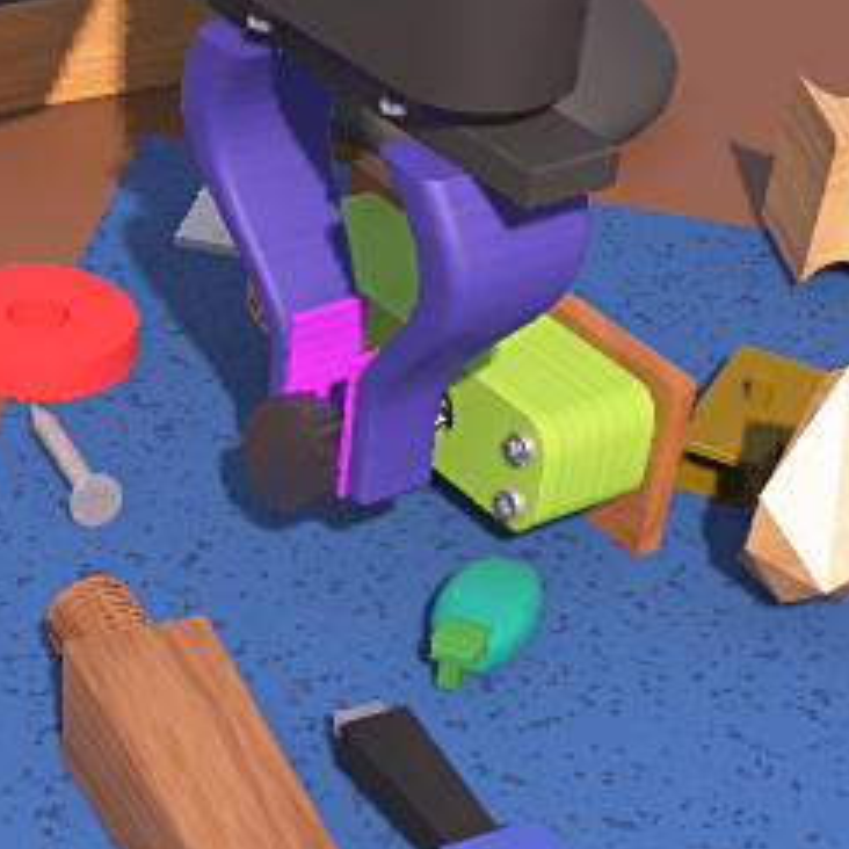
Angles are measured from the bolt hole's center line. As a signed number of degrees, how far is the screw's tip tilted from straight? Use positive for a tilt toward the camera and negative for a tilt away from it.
-11°
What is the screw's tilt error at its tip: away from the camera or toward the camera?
The tip is off by 11° away from the camera.
